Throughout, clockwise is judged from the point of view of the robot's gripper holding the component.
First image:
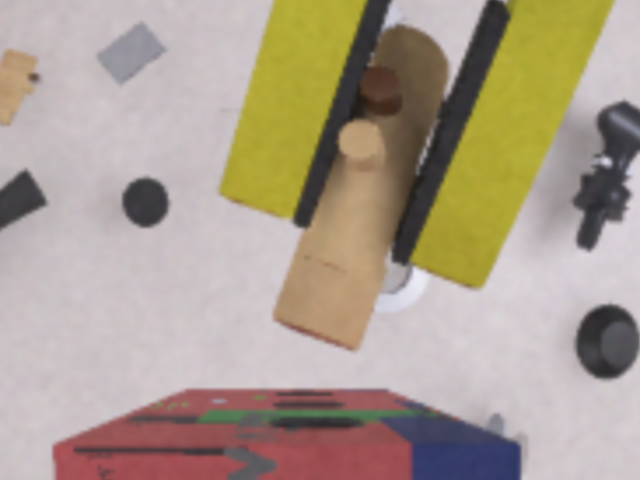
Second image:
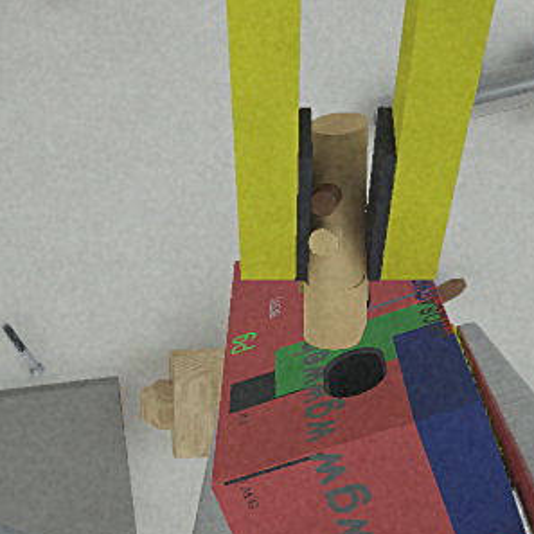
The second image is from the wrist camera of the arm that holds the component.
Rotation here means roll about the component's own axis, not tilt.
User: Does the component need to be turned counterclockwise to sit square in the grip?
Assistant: yes
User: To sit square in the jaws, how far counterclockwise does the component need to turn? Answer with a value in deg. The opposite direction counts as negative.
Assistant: +13
